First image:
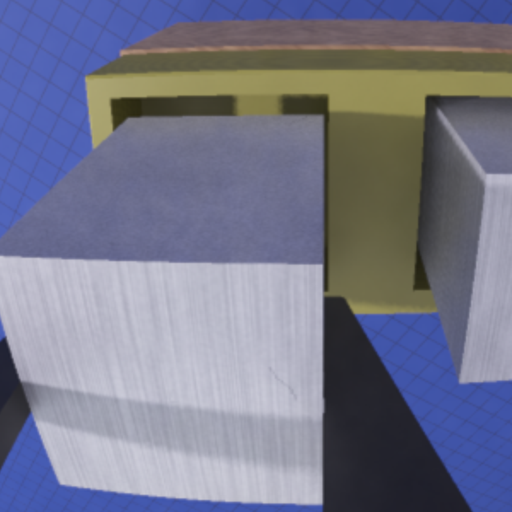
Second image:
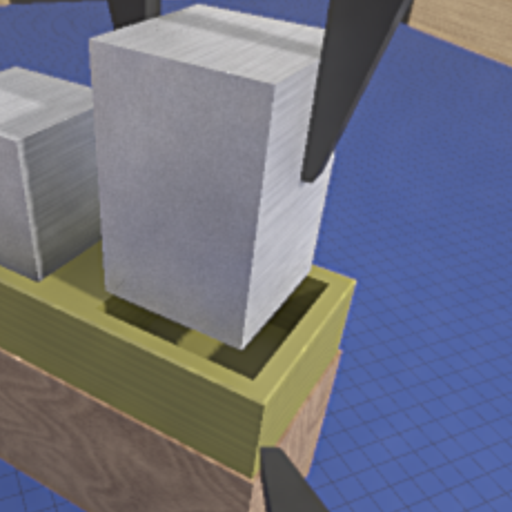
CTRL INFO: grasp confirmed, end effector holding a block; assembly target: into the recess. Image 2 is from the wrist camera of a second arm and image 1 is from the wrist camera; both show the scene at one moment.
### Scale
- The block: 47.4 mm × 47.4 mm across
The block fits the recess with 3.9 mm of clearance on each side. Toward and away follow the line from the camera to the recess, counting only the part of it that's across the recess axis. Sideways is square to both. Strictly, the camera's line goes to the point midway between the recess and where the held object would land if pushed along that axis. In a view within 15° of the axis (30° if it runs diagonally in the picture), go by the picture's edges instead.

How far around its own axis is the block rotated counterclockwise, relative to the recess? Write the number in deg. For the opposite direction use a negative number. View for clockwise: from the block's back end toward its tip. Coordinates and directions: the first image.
0

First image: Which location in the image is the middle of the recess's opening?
(222, 199)

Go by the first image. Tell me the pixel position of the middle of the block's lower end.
(229, 207)

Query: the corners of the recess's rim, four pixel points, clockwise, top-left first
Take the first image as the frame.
(109, 98), (329, 94), (328, 291), (134, 288)

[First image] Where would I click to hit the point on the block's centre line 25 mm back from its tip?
(212, 254)

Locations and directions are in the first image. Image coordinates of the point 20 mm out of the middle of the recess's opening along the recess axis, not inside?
(208, 233)

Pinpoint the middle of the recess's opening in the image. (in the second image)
(217, 295)

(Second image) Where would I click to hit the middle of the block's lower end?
(211, 280)

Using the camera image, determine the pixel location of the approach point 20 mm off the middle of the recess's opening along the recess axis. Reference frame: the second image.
(222, 242)

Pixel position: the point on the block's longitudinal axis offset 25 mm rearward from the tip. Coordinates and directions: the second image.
(217, 209)

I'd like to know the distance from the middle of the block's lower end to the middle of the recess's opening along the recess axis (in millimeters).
5.1

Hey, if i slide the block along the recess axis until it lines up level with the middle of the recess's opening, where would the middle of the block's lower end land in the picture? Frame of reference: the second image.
(210, 293)

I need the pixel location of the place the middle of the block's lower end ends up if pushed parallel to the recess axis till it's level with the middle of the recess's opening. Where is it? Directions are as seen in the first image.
(231, 199)

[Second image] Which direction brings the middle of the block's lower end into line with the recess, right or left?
Right

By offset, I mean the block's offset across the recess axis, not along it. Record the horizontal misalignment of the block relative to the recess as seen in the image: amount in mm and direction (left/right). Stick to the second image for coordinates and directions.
2.3 mm left
